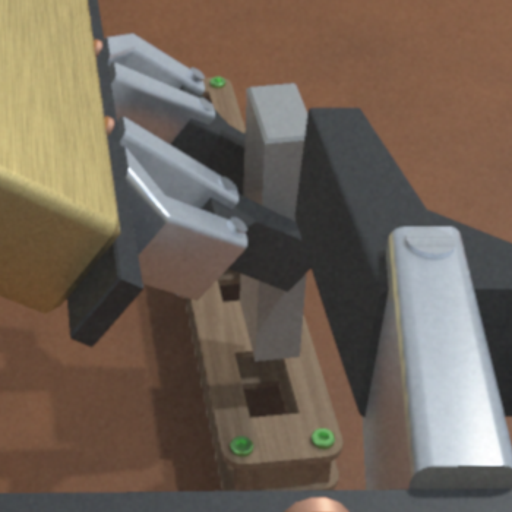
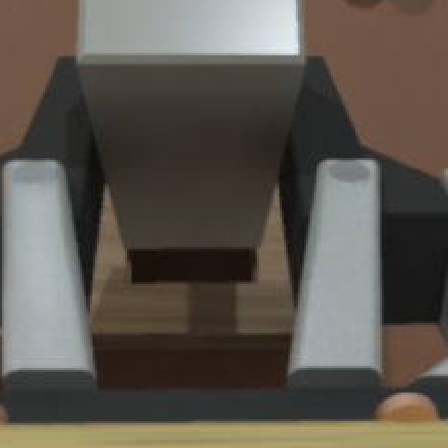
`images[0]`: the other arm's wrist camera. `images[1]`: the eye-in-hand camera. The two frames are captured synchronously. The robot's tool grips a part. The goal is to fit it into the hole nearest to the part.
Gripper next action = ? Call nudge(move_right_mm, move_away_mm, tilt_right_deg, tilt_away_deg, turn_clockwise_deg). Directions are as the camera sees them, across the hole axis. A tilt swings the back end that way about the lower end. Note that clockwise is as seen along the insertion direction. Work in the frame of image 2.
nudge(0.0, 0.0, 0, 0, 0)
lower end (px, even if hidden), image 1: (268, 330)
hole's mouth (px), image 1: (266, 382)
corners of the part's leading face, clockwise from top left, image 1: (243, 305), (279, 301), (296, 357), (257, 360)
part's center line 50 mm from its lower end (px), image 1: (276, 191)
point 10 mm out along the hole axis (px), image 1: (267, 358)
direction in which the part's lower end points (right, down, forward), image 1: [0.06, 0.78, 0.62]
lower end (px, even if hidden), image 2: (191, 216)
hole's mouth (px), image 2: (191, 247)
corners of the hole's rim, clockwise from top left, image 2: (126, 213), (256, 212), (258, 283), (125, 284)
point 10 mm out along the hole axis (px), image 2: (191, 233)
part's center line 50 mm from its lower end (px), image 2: (191, 103)
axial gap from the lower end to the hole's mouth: 21.5 mm
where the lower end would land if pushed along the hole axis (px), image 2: (191, 247)
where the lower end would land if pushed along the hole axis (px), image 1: (266, 382)
